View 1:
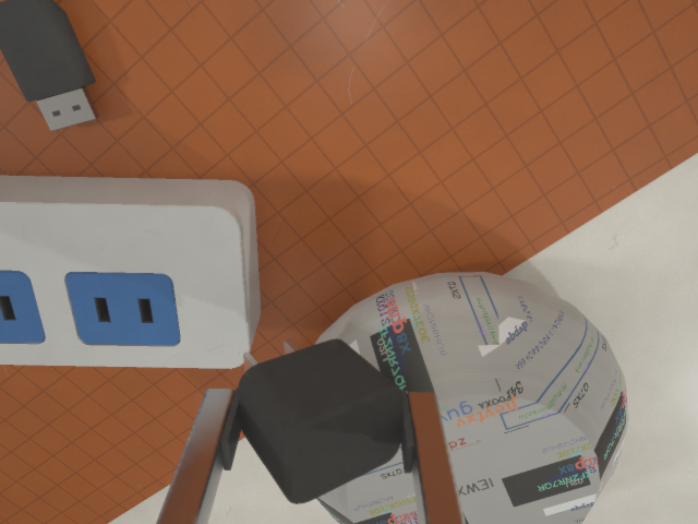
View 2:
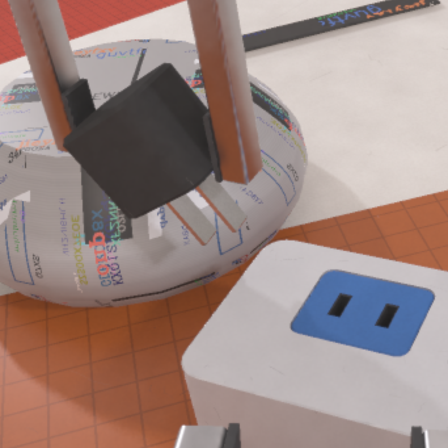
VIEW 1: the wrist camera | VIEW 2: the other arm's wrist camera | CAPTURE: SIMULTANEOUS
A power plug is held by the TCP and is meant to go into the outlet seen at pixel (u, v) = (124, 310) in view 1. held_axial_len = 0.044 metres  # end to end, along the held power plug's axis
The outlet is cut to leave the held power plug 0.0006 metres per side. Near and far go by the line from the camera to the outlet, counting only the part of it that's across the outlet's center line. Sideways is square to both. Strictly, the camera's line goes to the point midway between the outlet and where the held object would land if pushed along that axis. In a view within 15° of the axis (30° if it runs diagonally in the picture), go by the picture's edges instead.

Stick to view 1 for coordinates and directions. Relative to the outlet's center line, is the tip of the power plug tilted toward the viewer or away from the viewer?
away

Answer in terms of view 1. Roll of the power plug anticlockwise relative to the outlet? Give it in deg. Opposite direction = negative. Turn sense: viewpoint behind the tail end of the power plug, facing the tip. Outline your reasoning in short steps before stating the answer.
Across its tip, its midline runs from (243, 362) to (288, 347)
Matched to the outlet, that would run from (243, 362) to (288, 347)
So it's rolled about 0°
Final answer: 0

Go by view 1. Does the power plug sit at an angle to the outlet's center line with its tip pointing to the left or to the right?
left

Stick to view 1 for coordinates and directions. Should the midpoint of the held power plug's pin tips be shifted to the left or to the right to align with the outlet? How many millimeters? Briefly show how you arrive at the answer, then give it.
Tip at (266, 354), outlet at (124, 310)
Gap along the axis ≈ 8.4 mm
Pushed straight in, it lands at (270, 338)
Its miss has a component of 144.0 px to the right
Scale that way ≈ 3.42 px/mm
Offset = 144.0 / 3.42 = 42.1 mm
Final answer: left, 42.1 mm
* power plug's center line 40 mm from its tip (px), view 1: (340, 436)
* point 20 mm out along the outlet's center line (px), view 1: (94, 349)
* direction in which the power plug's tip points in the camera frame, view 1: [-0.55, -0.34, 0.77]
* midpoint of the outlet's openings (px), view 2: (363, 310)
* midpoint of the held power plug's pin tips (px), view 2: (225, 232)
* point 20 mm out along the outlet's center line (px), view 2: (357, 247)
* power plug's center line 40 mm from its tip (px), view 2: (124, 114)
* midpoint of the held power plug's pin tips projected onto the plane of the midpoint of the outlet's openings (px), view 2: (230, 256)

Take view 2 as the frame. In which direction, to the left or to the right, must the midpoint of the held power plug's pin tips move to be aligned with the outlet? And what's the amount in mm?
right, 32.1 mm

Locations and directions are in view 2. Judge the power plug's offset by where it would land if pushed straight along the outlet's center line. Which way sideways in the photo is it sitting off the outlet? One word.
left
